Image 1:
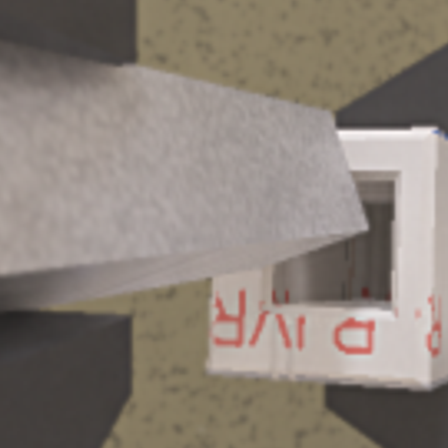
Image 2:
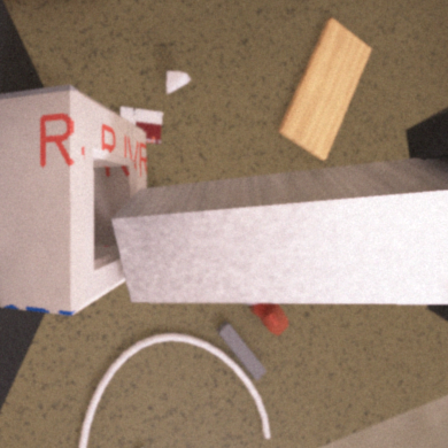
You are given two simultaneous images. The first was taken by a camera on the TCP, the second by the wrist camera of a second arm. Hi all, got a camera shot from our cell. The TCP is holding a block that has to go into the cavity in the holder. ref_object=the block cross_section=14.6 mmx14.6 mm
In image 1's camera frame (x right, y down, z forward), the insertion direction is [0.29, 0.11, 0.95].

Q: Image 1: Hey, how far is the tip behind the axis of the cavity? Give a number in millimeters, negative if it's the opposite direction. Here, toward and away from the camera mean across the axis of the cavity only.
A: +4.8

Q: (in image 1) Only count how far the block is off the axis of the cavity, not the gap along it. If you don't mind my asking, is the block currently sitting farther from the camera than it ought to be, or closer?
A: farther

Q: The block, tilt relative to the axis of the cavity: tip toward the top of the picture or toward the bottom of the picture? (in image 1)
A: up

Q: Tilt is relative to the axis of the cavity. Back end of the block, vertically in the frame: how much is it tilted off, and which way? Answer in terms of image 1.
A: 5°, down

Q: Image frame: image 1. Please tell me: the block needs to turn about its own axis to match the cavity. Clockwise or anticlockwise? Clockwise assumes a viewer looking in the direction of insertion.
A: clockwise

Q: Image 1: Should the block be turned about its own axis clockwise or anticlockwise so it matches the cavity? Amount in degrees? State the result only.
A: clockwise, 19°

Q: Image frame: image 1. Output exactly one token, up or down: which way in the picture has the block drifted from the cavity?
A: up

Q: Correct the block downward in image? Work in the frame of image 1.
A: Yes
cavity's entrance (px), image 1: (329, 242)
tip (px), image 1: (296, 190)
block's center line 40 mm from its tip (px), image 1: (93, 189)
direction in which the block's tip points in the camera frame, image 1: [0.29, 0.02, 0.96]
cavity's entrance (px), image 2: (118, 207)
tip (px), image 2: (134, 241)
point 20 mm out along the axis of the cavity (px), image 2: (244, 207)
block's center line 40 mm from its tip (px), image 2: (406, 225)
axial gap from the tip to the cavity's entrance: 1.3 mm
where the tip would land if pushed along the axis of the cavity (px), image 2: (127, 240)
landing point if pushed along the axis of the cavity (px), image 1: (300, 191)

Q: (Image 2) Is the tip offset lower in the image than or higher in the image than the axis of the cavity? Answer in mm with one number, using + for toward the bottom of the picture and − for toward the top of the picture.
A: +5.7
